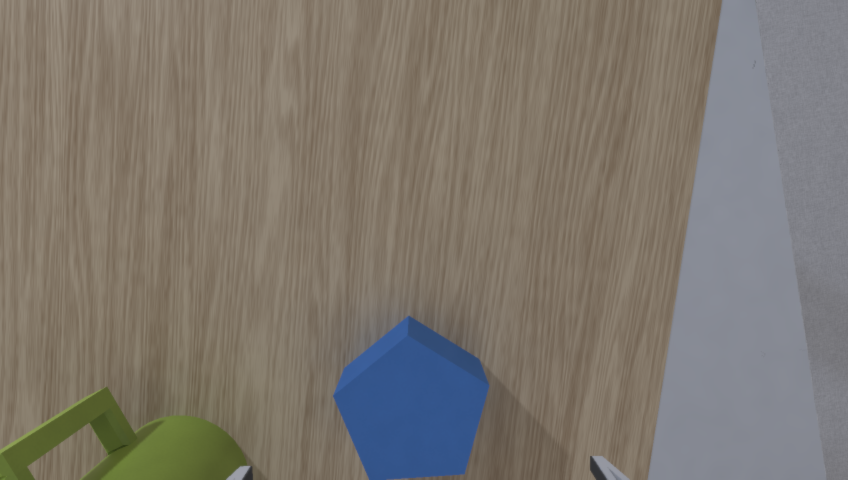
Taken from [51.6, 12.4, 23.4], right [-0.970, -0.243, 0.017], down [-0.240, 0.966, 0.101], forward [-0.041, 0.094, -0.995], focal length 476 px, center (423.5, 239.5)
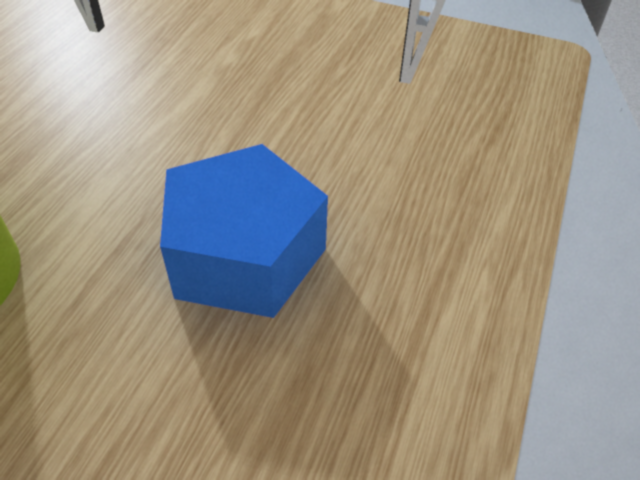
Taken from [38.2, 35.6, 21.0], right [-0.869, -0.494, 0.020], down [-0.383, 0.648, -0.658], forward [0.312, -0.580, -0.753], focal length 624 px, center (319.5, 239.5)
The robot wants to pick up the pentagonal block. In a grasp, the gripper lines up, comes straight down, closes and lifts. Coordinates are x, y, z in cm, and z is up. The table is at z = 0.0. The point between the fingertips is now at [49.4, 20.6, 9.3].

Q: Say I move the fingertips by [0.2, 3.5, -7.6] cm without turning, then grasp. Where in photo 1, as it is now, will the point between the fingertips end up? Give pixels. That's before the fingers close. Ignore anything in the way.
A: [398, 442]

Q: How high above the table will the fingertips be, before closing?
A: 1.7 cm

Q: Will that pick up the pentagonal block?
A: Yes
